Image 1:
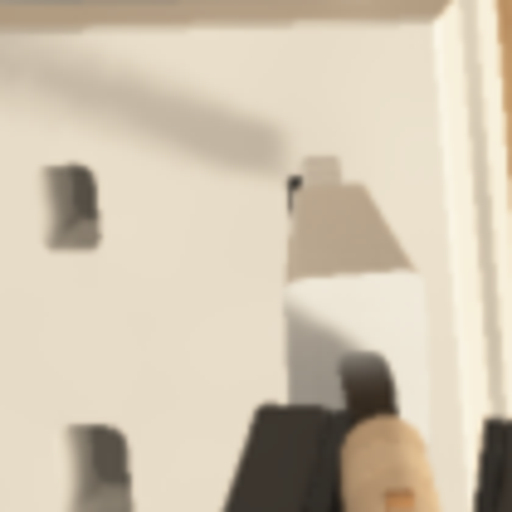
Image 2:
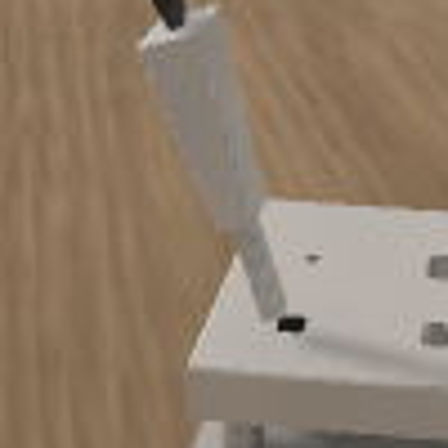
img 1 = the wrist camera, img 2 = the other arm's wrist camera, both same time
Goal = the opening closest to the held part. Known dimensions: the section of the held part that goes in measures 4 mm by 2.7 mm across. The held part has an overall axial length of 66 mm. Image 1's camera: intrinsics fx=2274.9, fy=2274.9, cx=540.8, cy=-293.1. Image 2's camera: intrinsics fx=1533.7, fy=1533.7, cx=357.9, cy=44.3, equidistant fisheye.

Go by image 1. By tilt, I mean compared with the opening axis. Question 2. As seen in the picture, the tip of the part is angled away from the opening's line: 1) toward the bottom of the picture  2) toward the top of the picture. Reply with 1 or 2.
1
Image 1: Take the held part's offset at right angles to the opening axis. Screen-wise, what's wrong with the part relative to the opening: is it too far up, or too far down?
It's too far up on the screen.
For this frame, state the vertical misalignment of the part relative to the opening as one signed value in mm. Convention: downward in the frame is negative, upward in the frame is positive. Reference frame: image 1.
+2.5 mm
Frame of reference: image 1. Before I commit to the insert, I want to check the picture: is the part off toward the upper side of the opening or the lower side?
It's off toward the upper side in the picture.
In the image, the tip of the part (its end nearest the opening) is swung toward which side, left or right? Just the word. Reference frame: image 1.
left
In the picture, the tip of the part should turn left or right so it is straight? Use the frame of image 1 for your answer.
right
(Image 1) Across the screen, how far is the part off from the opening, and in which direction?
1.4 mm to the right
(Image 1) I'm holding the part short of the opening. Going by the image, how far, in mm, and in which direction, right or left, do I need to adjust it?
1.4 mm, left
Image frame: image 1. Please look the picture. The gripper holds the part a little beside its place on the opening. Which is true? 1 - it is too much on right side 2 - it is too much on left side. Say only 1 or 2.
1
